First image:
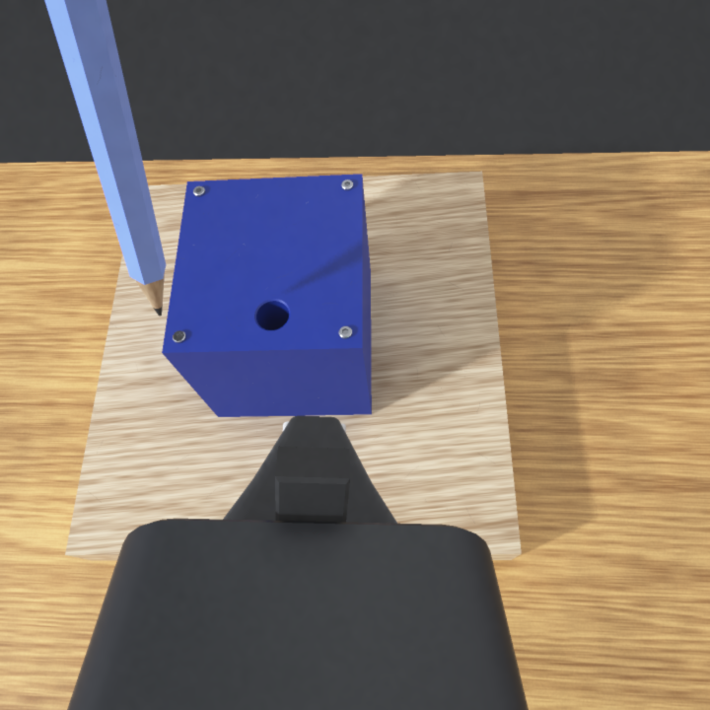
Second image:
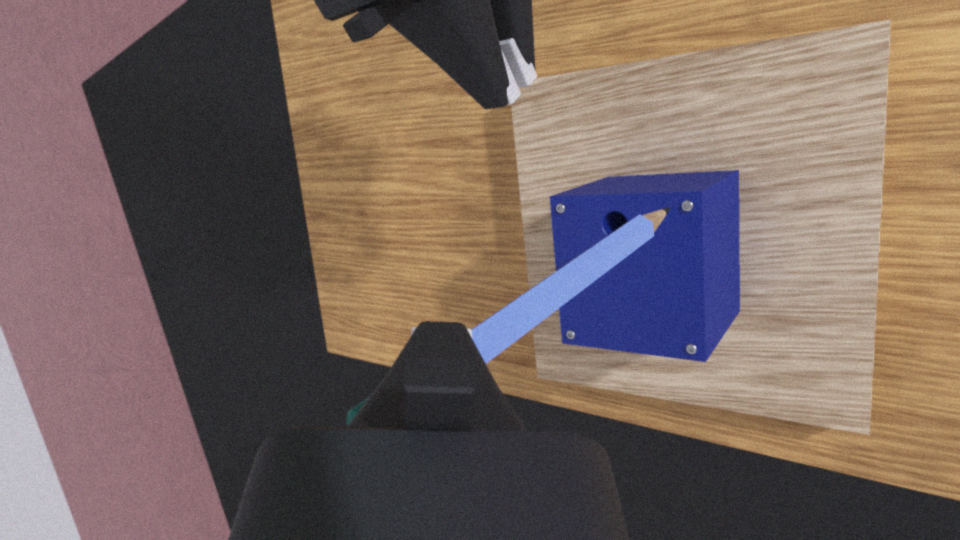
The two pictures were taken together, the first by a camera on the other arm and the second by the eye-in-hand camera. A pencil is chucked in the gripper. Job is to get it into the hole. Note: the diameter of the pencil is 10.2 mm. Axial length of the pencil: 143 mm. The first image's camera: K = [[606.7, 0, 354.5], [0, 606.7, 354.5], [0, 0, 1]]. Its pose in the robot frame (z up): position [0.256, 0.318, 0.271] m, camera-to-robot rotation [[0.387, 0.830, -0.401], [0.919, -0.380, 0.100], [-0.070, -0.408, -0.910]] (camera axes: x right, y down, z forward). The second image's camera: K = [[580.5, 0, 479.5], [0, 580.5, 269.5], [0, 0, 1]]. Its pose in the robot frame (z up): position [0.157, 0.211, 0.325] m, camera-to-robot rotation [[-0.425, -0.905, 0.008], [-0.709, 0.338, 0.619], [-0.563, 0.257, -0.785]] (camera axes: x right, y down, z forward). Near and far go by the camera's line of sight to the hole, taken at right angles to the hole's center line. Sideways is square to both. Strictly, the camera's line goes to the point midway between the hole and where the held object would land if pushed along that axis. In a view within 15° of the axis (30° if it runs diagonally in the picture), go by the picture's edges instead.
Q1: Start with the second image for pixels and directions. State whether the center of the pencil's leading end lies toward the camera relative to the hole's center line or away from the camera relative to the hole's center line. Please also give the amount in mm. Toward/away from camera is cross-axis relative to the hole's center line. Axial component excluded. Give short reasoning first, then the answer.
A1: The second image: leading end at (668, 208), hole at (614, 224)
The first image: leading end at (159, 314), hole at (272, 314)
Let g be the gap along the axis, d the offset away from the second image's camera, and s the offset downward in the second image
s ≈ 4.5 mm
In the second image it looks -19.7 mm out along the axis: 0.42 g + 0.91 d - 0.02 s = -19.7
In the first image it looks 12.5 mm out along the axis: 0.5 g + 0.06 d + 0.86 s = 12.5
Solving: g = 21.0 mm, d = -31.2 mm
Final answer: toward, 31.2 mm

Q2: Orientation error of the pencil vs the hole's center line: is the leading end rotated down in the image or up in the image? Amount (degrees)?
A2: up, 4 deg

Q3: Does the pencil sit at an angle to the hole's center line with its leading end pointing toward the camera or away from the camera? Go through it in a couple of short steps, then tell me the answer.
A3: If it were straight, the pencil would be seen about 20° from end-on
It's seen about 33° from end-on
Its back end leans 33 - 20 = 13° away from the camera, so its leading end points toward the camera
Final answer: toward

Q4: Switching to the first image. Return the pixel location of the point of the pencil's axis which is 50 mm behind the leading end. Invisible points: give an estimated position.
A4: (125, 186)

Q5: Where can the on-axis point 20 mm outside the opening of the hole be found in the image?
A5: (259, 284)

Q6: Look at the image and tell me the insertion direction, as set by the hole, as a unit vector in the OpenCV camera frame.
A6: [0.07, 0.41, 0.91]

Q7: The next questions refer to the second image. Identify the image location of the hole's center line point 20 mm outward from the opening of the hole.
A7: (595, 234)

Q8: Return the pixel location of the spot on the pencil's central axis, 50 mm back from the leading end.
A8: (594, 262)

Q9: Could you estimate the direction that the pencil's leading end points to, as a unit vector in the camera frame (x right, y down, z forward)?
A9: [0.67, -0.40, 0.63]

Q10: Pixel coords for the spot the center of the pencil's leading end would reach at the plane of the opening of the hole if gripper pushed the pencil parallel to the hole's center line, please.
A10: (684, 199)

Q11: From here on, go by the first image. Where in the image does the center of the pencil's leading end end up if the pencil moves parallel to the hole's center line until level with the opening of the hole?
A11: (182, 344)
